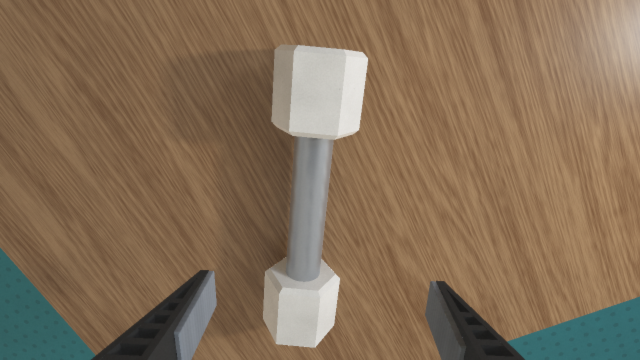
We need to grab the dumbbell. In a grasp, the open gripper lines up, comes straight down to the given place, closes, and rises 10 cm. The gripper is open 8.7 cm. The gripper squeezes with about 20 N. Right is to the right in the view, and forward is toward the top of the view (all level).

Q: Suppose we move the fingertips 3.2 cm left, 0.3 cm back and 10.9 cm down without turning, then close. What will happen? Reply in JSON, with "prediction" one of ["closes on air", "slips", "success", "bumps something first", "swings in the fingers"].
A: {"prediction": "success"}
